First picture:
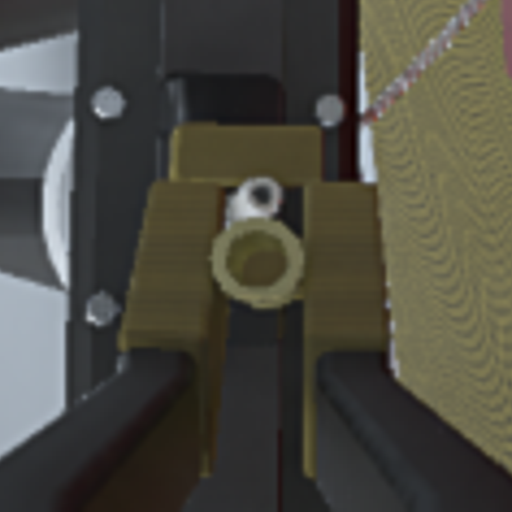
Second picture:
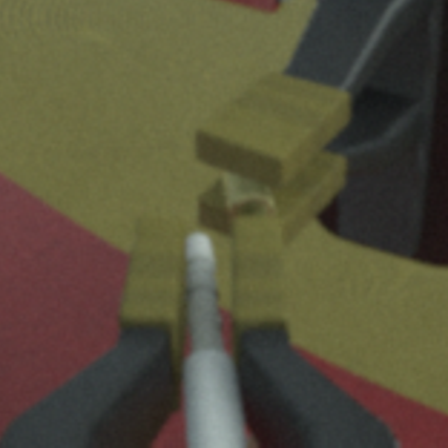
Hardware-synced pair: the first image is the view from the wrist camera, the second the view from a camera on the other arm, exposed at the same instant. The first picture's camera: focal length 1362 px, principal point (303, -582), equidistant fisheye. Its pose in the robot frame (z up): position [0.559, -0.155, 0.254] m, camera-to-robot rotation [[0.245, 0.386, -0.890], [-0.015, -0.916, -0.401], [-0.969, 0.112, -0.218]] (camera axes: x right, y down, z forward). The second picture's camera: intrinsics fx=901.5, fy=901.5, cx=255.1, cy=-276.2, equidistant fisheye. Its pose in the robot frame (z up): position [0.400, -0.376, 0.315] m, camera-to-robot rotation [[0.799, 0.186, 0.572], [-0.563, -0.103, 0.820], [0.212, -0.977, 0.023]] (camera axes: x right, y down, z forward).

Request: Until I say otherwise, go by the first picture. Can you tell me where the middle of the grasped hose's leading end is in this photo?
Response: (267, 272)

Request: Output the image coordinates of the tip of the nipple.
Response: (263, 193)

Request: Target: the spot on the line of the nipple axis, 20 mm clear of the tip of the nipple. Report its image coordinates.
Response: (281, 174)

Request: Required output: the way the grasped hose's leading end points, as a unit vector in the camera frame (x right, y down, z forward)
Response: [0.01, 0.62, 0.78]

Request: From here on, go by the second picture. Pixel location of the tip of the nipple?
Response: (197, 243)

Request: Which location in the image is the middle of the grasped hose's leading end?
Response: (252, 212)

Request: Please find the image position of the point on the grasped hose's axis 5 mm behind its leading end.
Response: (248, 195)

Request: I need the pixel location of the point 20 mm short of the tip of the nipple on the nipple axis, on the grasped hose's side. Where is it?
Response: (192, 182)

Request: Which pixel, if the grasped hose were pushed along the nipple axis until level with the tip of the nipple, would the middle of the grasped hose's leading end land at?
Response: (257, 239)

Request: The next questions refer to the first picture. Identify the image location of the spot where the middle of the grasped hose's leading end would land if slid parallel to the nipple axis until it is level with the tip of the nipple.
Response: (260, 275)

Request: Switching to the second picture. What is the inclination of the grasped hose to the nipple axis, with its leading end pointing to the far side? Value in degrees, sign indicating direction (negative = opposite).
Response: 7

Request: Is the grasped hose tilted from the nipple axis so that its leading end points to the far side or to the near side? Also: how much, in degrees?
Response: far side, 7°

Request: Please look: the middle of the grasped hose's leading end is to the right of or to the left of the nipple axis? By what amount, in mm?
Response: right, 9 mm

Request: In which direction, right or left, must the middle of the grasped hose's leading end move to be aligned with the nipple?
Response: left
